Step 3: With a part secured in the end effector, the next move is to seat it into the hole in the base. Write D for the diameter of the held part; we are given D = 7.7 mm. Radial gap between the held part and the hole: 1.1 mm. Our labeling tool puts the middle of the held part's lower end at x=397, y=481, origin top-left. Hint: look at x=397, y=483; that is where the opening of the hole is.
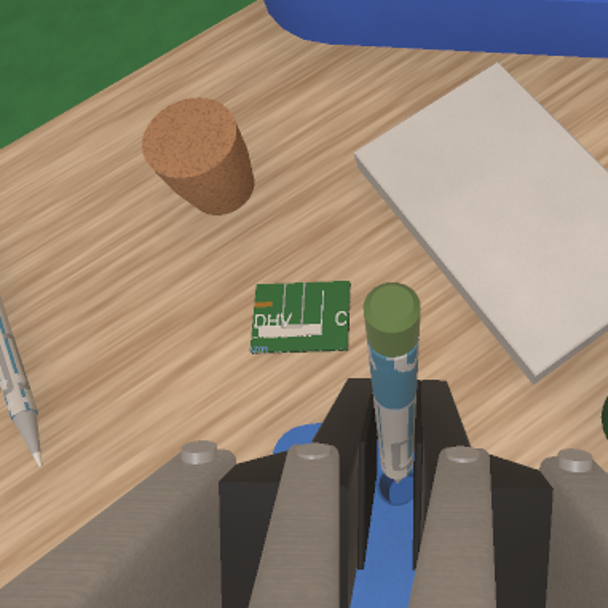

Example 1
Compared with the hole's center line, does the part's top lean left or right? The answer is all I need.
right

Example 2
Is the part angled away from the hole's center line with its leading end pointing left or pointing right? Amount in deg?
left, 6°

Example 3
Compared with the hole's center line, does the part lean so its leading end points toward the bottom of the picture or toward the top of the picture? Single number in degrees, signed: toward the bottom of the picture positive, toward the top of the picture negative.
6

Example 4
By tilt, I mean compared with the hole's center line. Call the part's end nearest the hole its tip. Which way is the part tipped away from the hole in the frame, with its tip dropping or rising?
dropping

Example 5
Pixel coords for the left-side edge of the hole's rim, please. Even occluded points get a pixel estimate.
x=378, y=484

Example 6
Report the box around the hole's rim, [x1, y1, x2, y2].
[378, 465, 415, 503]

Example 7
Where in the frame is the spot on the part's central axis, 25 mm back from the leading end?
x=396, y=455

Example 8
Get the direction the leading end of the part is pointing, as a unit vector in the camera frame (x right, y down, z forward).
[-0.03, 0.46, 0.89]

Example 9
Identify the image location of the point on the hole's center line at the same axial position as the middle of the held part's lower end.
x=397, y=483

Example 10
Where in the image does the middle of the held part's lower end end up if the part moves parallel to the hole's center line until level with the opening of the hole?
x=397, y=481
